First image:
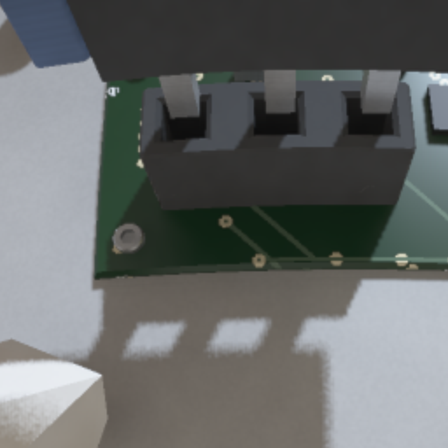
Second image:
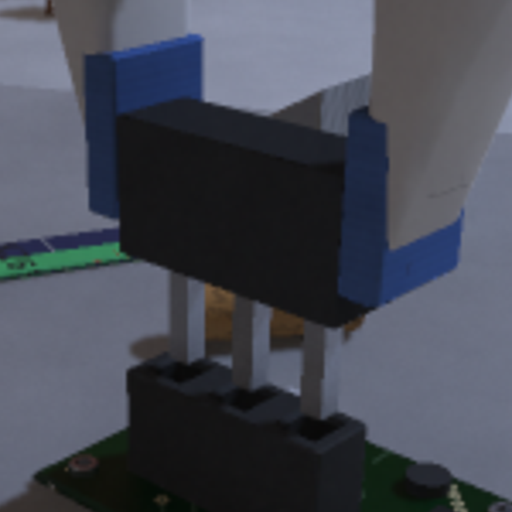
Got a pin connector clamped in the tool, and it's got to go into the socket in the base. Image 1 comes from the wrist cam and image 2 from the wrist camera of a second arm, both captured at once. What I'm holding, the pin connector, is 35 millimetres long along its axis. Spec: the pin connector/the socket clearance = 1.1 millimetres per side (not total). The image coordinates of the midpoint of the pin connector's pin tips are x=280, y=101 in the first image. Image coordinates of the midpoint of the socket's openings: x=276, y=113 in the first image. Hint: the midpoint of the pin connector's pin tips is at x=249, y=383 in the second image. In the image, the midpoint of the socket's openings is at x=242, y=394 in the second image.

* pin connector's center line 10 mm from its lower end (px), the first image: x=279, y=56
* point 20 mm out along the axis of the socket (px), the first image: x=272, y=17
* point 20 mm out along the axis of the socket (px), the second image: x=246, y=259
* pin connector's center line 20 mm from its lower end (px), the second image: x=253, y=246
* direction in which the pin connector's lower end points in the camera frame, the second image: [-0.01, 0.88, 0.48]
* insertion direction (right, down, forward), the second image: [-0.01, 0.88, 0.47]
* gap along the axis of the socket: 0.0017 m
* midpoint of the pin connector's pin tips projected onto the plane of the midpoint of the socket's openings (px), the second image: x=249, y=393
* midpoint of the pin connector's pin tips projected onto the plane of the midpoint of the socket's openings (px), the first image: x=280, y=107

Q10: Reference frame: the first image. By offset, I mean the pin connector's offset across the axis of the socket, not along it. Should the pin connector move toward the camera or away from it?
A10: toward

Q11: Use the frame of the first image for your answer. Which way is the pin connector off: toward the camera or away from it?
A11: Away from the camera, 0.9 mm.

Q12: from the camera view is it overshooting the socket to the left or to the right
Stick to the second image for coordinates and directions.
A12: to the right
